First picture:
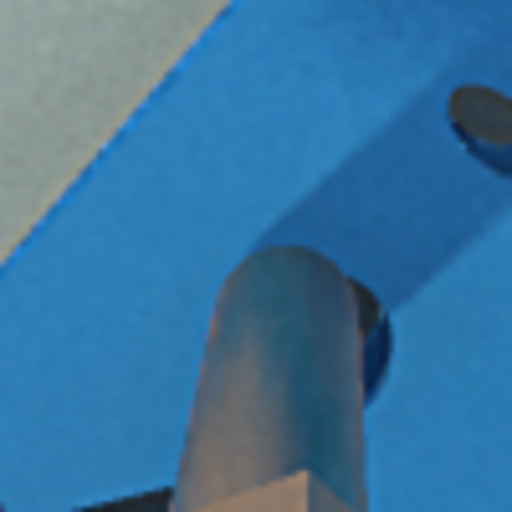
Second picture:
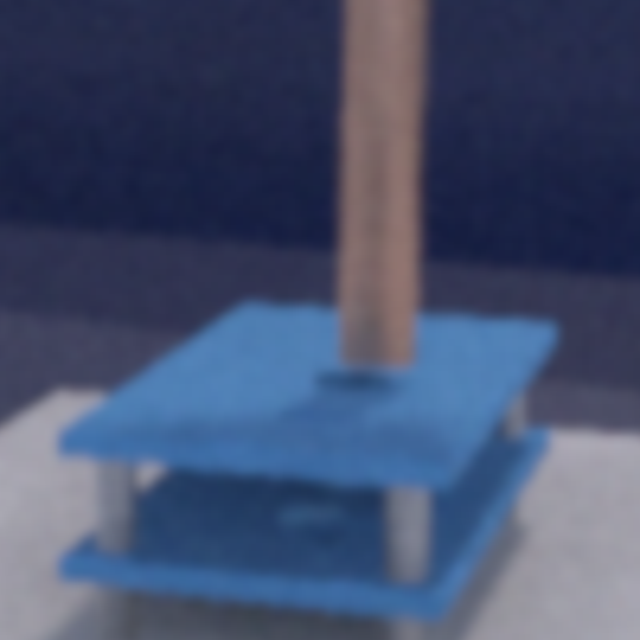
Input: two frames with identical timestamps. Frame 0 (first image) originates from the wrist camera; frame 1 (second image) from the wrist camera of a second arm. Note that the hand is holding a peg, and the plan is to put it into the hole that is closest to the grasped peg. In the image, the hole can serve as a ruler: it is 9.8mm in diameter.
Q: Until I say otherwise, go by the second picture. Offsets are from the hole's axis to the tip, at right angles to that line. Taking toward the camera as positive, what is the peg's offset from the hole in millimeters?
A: 1.0 mm
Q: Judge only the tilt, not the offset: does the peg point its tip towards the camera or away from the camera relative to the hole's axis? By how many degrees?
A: Towards, 2°
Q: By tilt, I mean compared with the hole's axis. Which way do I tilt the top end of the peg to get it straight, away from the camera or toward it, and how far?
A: Toward the camera, 2 degrees
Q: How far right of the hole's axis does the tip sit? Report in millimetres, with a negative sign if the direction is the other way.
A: 3.1
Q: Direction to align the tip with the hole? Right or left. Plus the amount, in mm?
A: Left, 3.1 mm
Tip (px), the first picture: x=286, y=320
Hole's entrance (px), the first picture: x=320, y=348
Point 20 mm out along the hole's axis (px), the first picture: x=321, y=432
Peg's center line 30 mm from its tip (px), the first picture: x=272, y=475
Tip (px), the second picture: x=376, y=361
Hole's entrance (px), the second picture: x=351, y=380
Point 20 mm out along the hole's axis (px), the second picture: x=356, y=221
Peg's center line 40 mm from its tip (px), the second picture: x=386, y=30
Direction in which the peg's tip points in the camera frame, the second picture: [0.02, 0.95, 0.31]
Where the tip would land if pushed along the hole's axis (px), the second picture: x=376, y=382
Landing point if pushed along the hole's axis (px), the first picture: x=286, y=311
